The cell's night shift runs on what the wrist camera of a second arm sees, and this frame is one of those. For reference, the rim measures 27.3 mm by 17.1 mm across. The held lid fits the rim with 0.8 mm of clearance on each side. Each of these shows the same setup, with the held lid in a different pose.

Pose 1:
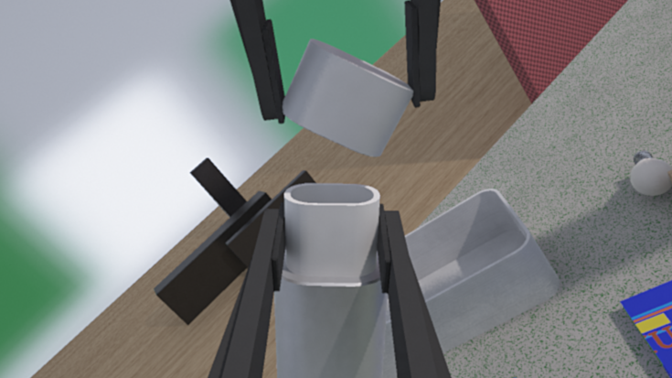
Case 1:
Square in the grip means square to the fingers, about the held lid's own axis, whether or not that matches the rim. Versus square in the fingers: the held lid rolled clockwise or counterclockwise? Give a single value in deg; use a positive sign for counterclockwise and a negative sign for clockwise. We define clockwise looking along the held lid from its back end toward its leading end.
0
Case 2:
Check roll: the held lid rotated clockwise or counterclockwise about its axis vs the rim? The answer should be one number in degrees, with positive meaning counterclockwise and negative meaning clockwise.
0
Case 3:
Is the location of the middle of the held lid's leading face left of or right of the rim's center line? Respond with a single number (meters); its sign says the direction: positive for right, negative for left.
0.000
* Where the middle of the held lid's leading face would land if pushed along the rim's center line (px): [330, 184]
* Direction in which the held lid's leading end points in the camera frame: [-0.42, 0.84, 0.35]

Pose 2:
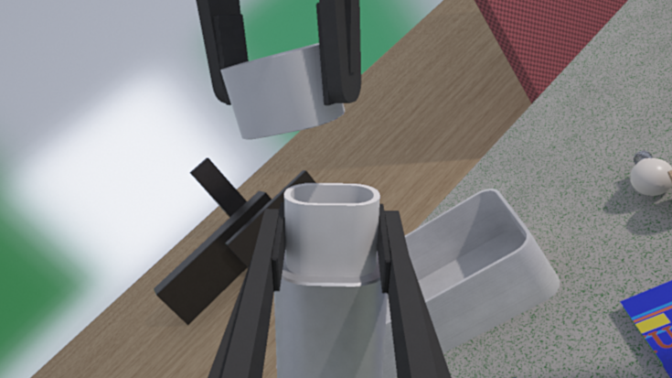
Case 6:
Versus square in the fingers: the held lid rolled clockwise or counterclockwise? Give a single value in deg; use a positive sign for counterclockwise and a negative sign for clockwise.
14
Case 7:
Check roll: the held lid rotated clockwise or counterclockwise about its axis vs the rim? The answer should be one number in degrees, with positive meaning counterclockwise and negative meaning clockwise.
-15
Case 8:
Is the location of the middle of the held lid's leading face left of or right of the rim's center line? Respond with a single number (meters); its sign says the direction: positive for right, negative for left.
-0.011
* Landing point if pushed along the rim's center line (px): [293, 179]
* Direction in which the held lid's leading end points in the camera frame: [0.25, 0.92, 0.31]

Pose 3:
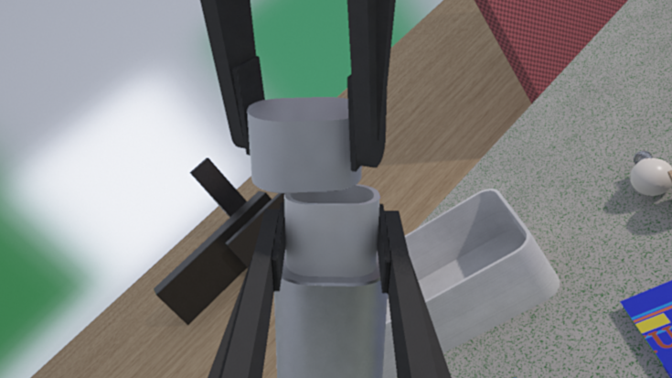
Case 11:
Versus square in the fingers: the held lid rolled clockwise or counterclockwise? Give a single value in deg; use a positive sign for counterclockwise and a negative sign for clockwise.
31
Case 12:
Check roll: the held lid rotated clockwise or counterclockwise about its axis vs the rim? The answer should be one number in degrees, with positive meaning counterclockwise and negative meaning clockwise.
8
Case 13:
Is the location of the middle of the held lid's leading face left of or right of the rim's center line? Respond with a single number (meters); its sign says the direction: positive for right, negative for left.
-0.007
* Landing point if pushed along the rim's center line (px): [306, 188]
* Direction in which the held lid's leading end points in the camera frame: [0.00, 0.89, 0.45]

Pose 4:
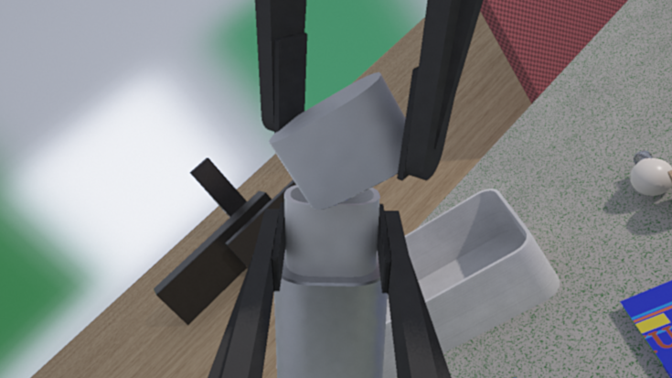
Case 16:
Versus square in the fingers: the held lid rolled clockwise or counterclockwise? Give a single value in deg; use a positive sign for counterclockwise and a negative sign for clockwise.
32
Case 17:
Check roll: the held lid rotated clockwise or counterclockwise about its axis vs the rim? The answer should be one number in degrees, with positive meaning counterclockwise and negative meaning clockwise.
-7
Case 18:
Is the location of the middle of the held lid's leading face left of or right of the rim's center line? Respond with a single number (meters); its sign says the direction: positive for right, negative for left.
0.009
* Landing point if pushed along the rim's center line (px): [363, 210]
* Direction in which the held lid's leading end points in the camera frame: [0.52, 0.80, 0.28]

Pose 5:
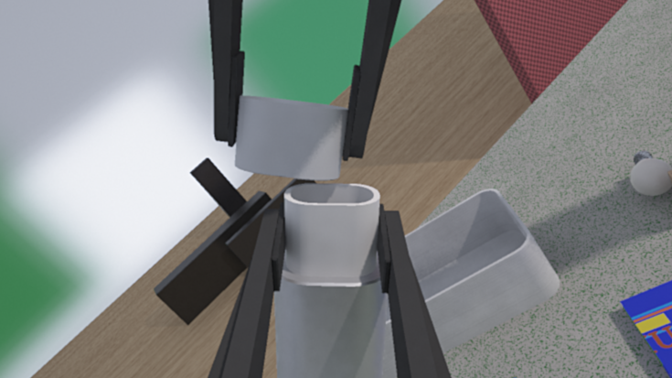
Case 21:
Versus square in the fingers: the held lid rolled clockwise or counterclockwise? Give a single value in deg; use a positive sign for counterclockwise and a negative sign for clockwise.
0
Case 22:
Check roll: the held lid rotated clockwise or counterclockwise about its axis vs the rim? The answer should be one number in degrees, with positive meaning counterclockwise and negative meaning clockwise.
0
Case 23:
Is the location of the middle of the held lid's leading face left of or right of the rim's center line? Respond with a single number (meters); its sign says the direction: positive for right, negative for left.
-0.013
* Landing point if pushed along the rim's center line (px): [287, 181]
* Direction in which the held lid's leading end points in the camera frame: [-0.12, 0.97, 0.23]

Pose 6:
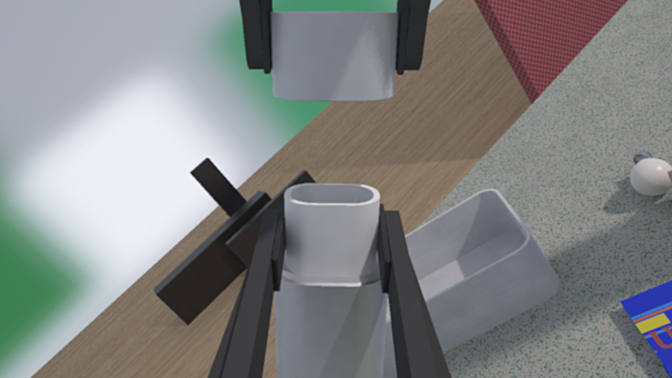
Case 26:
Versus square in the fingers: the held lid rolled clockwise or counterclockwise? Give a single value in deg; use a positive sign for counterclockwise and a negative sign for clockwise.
0
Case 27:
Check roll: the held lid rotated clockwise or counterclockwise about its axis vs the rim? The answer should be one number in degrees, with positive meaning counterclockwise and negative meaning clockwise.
0
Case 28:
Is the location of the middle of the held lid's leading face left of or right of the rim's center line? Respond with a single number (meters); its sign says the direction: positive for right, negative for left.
0.000
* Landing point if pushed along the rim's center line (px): [332, 193]
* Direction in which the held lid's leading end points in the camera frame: [0.00, 0.93, 0.36]

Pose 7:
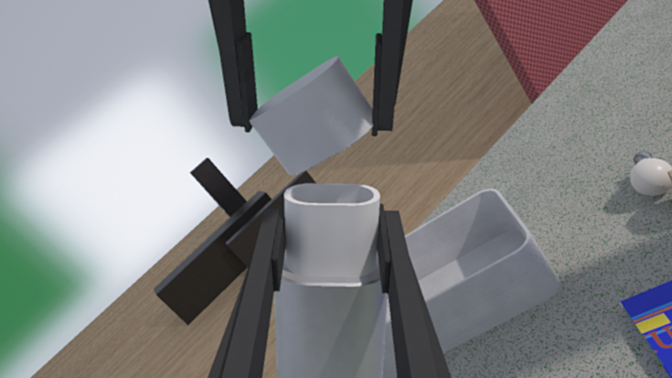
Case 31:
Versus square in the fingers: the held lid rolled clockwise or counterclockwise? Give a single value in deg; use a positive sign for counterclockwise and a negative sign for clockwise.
-8
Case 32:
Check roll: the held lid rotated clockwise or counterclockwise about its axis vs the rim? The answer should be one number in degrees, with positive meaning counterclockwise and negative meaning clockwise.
-14
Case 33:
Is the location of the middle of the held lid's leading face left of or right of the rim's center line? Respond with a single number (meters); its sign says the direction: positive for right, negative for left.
0.000
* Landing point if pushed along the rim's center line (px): [331, 180]
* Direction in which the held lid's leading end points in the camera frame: [0.57, 0.77, 0.30]

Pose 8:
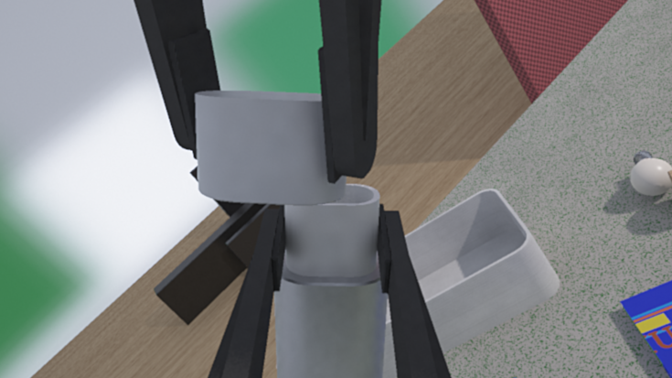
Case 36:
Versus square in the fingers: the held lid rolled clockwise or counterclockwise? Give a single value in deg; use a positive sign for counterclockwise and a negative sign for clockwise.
23
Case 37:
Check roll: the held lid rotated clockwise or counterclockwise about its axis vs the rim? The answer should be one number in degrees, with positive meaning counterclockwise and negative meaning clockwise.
-2
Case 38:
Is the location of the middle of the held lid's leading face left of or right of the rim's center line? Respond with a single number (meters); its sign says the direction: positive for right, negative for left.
-0.015
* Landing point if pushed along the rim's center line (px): [274, 242]
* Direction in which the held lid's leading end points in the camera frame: [-0.03, 0.96, 0.26]
